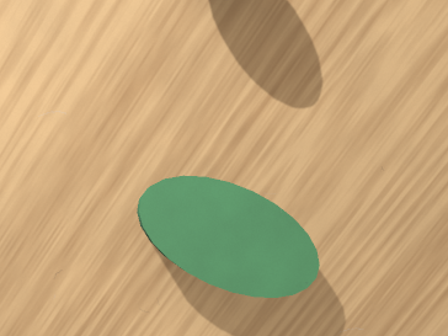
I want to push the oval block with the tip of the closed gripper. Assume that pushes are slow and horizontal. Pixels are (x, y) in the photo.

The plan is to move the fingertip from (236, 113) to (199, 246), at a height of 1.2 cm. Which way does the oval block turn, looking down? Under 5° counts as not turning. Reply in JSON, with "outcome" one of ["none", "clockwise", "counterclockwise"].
{"outcome": "counterclockwise"}
